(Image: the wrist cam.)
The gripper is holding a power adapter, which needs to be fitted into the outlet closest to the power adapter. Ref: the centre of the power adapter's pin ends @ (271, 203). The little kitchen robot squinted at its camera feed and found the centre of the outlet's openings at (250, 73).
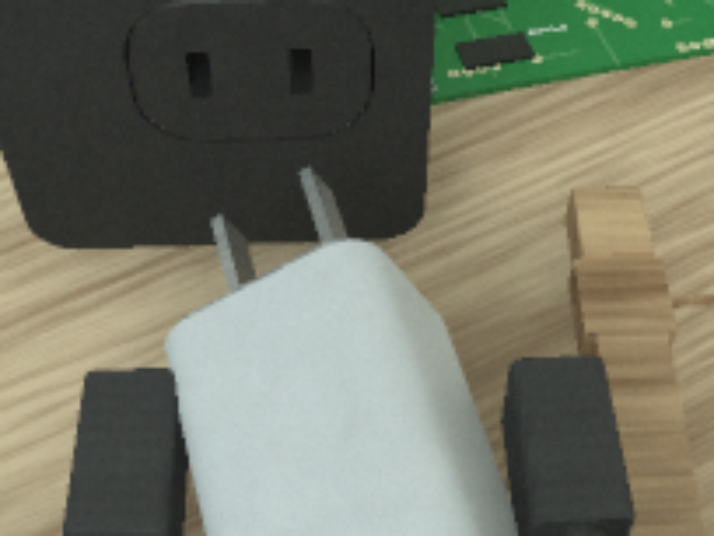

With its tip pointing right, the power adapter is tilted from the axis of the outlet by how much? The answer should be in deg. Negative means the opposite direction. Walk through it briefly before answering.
Tip at (271, 203)
30 mm back along its center line: (331, 407)
If it were straight, that would be at (267, 413)
The difference has a component of 63.6 px right
At about 9.11 px/mm, that's 63.6 / 9.11 = 7.0 mm
Its back end leans asin(7.0 / 30) = 13° that way, so its tip points left
Answer: -13
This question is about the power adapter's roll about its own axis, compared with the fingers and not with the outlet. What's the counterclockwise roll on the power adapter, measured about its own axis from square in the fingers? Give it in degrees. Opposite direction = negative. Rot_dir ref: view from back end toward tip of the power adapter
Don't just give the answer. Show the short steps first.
Across its tip, its midline runs from (223, 229) to (320, 177)
Square in the fingers, that would run from (215, 215) to (326, 191)
So it's rolled about 25° counterclockwise
Answer: 25
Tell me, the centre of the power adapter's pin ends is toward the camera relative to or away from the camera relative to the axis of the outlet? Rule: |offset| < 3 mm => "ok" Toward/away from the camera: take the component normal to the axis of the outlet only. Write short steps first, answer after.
Tip at (271, 203), outlet at (250, 73)
Gap along the axis ≈ 12.3 mm
Pushed straight in, it lands at (272, 132)
Its miss has a component of 58.3 px away from the camera
Scale that way ≈ 5.55 px/mm
Offset = 58.3 / 5.55 = 10.5 mm
Answer: away
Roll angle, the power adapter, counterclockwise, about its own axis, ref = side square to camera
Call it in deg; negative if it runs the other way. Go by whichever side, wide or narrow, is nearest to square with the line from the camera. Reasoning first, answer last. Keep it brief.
Across its tip, its midline runs from (223, 229) to (320, 177)
Square to the camera, that would run from (216, 219) to (325, 187)
So it's rolled about 19° counterclockwise
Answer: 19
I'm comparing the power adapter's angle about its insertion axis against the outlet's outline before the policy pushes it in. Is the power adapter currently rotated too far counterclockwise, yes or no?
Yes.
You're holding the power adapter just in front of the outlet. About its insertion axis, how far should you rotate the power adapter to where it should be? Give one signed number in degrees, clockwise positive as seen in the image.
+25°
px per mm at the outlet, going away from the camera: 5.8
